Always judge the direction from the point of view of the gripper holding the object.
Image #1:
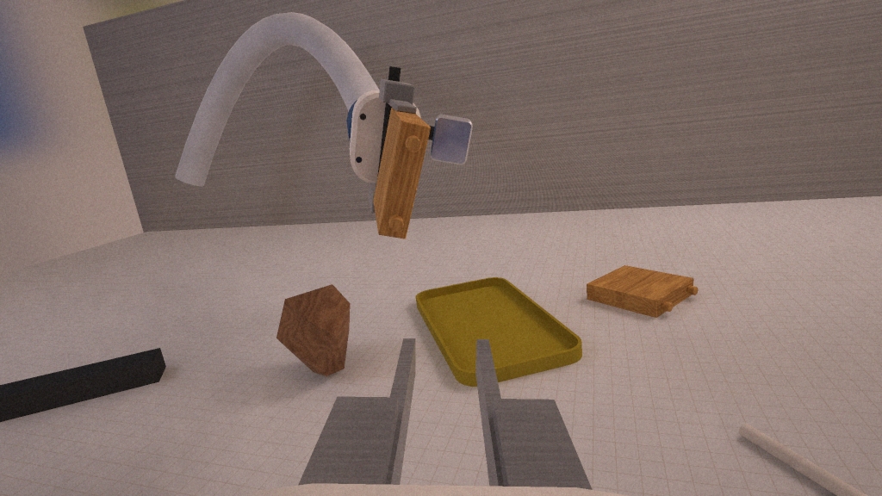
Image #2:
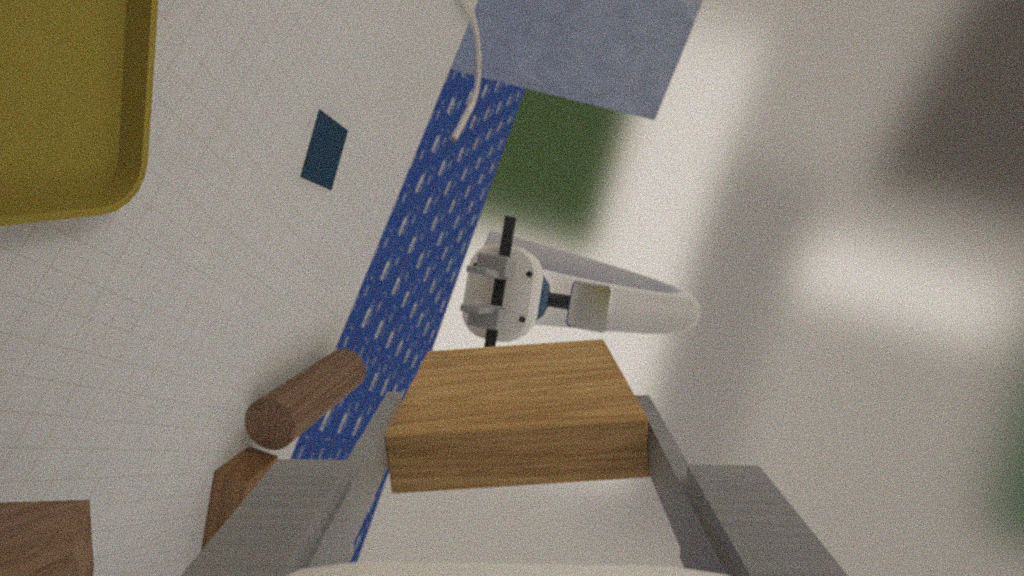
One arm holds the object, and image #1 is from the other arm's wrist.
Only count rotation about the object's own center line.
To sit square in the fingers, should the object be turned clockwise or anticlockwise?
clockwise
